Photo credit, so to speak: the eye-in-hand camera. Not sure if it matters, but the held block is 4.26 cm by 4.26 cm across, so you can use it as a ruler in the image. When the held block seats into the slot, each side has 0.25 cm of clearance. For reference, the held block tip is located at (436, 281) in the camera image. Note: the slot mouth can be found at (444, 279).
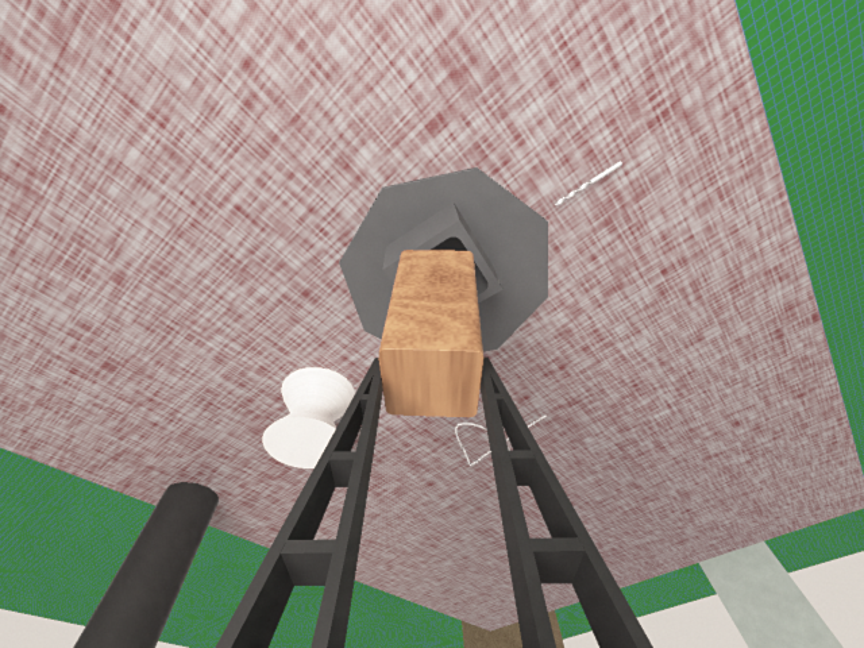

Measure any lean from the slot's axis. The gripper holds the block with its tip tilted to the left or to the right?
The tip is tilted to the right.
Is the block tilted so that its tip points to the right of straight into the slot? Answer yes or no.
yes
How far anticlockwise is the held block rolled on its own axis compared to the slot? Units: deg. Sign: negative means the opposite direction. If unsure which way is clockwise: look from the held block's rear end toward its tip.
-33
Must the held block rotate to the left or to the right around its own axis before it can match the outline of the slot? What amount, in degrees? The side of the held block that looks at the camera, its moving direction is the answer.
33 degrees left
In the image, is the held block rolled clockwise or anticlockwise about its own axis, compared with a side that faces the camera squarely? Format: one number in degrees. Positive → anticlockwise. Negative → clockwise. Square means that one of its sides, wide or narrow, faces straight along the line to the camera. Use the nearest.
2
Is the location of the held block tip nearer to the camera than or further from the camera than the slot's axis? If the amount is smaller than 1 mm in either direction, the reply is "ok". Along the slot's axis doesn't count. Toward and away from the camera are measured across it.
Nearer
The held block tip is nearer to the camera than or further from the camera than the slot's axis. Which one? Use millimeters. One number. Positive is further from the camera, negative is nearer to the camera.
-11
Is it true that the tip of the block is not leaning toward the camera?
No
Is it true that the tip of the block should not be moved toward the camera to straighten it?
Yes
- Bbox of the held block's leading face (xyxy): [400, 249, 473, 310]
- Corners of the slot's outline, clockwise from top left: (395, 271), (456, 233), (491, 287), (434, 320)
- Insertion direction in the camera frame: [-0.05, -0.57, 0.82]
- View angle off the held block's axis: 32 degrees
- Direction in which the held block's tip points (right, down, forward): [0.04, -0.62, 0.78]
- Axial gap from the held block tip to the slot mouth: 22 mm
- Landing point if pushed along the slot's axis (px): (434, 266)
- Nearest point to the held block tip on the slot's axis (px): (446, 295)
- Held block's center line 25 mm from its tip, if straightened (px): (439, 302)
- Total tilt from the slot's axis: 6 degrees
